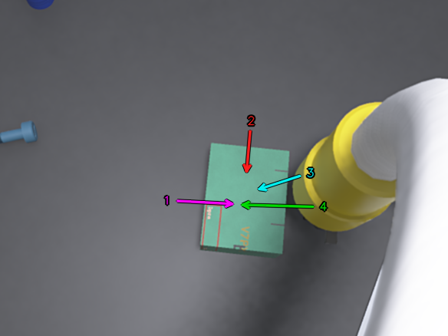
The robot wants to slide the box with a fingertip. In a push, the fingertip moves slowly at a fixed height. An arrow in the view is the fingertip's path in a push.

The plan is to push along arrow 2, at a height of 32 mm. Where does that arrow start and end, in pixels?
From (250, 131) to (246, 171)

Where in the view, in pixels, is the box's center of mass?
(243, 201)

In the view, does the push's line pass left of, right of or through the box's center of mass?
Through it

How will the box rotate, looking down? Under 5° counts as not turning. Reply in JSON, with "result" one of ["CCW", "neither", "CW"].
{"result": "neither"}
